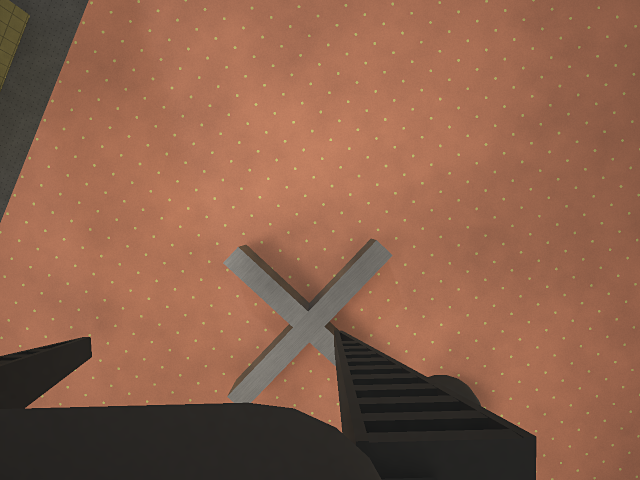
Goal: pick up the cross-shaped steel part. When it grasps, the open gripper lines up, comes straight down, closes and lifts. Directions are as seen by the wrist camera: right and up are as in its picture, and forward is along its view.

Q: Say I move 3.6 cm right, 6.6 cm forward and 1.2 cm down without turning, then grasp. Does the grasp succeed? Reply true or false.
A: true

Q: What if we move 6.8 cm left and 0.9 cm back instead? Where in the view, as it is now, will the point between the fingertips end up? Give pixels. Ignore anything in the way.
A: [24, 352]

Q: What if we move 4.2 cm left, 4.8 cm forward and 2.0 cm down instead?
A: [172, 347]

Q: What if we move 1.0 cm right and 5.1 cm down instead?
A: [236, 468]

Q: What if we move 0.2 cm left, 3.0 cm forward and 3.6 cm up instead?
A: [230, 253]

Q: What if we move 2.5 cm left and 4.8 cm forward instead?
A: [200, 313]

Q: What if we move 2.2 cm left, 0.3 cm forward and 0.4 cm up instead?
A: [161, 332]

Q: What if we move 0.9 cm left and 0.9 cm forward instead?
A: [200, 336]

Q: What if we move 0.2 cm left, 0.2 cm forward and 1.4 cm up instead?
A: [210, 308]
